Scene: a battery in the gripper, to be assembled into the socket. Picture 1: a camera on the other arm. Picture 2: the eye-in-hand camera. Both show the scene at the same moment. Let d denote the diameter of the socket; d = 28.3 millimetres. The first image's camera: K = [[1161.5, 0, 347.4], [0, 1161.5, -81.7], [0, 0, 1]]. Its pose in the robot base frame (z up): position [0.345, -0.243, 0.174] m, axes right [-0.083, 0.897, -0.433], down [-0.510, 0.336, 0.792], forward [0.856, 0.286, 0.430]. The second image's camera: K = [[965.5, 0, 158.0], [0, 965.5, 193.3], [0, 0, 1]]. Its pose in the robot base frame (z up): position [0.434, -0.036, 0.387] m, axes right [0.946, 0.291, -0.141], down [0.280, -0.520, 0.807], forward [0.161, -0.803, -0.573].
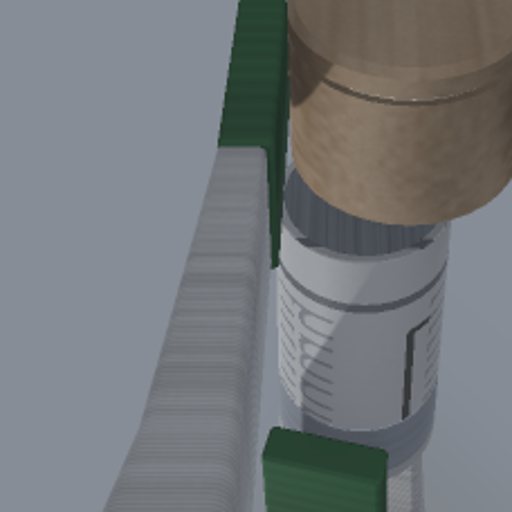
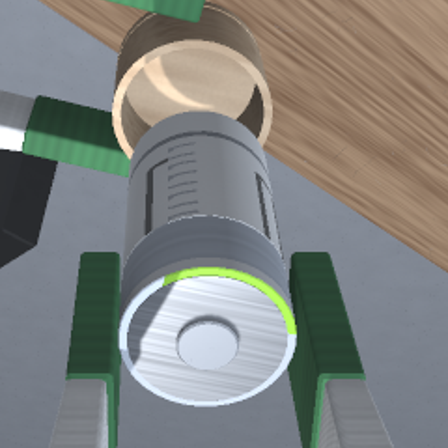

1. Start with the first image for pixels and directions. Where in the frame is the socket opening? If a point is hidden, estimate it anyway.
(404, 141)
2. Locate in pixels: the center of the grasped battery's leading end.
(364, 194)
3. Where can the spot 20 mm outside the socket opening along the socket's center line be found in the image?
(401, 244)
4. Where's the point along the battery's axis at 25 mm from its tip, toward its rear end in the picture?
(360, 312)
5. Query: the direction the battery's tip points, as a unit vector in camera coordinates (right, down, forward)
[0.02, -0.86, -0.51]
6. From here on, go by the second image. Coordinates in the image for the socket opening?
(192, 115)
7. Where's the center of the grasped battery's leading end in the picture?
(197, 171)
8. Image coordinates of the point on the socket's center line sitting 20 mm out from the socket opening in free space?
(195, 163)
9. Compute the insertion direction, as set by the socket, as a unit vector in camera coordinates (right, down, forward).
[0.00, -0.50, 0.87]
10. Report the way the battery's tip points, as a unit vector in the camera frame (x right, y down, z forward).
[0.01, -0.51, 0.86]
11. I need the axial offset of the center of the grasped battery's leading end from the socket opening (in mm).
12
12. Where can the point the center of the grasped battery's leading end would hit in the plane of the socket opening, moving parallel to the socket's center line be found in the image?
(195, 142)
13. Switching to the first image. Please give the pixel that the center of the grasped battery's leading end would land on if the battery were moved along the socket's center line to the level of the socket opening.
(364, 131)
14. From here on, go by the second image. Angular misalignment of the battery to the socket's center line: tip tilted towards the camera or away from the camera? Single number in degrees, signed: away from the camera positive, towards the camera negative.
-1
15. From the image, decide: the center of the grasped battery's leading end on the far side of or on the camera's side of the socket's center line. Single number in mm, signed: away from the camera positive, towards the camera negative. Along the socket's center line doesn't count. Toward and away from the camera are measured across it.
6
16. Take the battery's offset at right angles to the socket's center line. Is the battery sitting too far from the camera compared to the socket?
Yes
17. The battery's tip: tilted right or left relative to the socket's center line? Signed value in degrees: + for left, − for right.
0
